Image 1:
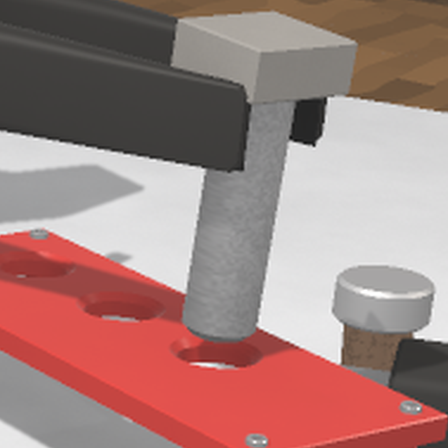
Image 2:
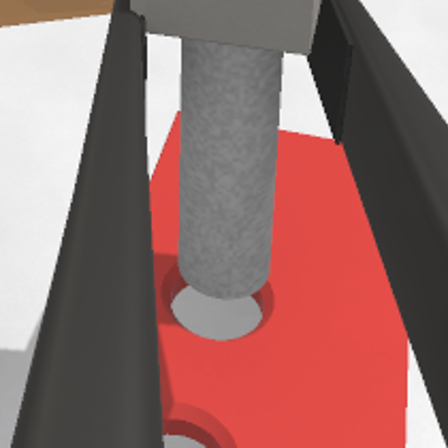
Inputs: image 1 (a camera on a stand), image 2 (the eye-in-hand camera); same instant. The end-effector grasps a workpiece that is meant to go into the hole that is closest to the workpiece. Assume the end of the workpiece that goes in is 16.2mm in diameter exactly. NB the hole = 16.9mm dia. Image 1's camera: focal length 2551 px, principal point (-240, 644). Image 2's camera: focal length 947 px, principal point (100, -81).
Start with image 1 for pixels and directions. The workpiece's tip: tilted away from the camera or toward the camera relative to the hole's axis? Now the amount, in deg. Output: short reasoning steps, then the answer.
If it were straight, the workpiece would be seen about 71° from end-on
It's seen about 71° from end-on
Its tail end leans 71 - 71 = 0°
=> 0°
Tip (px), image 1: (217, 332)
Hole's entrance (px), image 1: (215, 351)
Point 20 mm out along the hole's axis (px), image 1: (226, 264)
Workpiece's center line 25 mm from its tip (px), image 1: (235, 222)
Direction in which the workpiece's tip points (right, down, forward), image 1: [-0.07, 0.89, 0.46]
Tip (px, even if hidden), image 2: (223, 273)
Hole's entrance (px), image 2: (217, 294)
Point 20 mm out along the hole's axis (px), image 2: (222, 209)
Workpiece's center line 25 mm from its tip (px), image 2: (227, 159)
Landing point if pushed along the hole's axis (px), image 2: (222, 292)
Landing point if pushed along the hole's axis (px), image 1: (215, 353)
